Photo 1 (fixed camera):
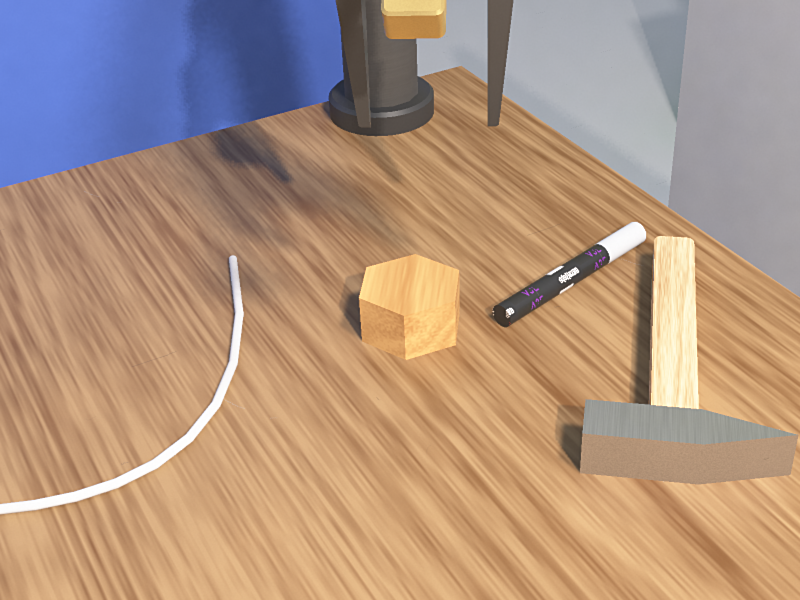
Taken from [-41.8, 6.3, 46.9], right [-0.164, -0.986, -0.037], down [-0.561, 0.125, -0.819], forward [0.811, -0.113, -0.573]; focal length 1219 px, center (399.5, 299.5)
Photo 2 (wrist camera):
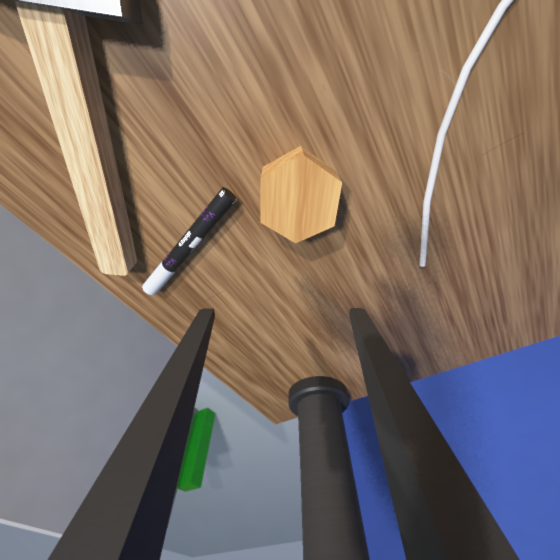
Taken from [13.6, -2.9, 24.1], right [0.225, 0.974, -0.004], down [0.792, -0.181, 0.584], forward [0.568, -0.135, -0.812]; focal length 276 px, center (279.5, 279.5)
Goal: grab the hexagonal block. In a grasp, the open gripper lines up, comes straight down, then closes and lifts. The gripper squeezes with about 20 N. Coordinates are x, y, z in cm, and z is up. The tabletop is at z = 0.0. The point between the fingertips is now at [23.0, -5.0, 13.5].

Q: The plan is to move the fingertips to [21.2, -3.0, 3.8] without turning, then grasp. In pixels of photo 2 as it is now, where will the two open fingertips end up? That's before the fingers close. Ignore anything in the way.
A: [255, 203] and [348, 202]

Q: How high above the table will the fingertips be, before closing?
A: 3.8 cm

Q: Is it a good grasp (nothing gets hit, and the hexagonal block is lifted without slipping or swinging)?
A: No.
